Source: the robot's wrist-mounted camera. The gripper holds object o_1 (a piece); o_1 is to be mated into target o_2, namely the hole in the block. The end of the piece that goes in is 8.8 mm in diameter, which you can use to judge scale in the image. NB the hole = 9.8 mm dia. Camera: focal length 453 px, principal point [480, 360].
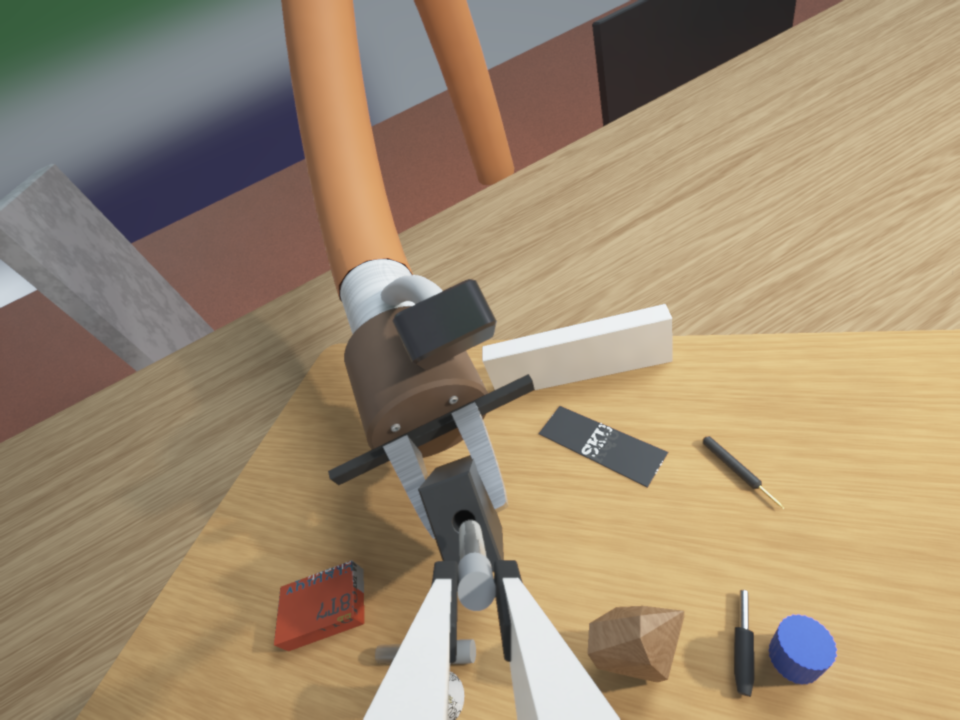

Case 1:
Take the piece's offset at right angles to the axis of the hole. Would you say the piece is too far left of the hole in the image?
No

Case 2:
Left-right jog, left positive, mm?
3.2 mm

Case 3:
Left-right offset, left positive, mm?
-3.2 mm

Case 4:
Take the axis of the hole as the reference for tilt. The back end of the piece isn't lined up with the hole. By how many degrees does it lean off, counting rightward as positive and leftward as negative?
+5°

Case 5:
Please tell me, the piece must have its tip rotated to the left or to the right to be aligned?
To the right.

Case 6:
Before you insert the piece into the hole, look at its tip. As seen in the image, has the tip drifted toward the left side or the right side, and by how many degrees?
The left side, 5 degrees
